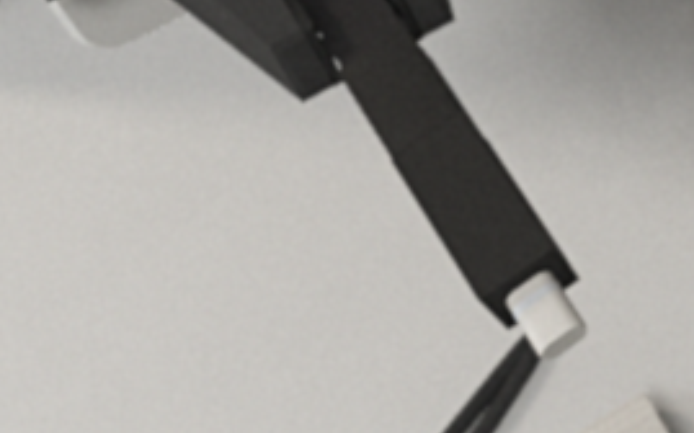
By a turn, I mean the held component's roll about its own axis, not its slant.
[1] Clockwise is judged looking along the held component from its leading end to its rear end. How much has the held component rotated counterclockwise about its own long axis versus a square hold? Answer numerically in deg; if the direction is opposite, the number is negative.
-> 9
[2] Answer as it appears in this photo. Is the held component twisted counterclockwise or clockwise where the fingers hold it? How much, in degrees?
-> counterclockwise, 9°
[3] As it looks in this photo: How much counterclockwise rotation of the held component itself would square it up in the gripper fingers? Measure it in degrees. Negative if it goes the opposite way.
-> -9
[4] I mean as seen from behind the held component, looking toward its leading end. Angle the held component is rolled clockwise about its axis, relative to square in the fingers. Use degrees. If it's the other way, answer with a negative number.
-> 9
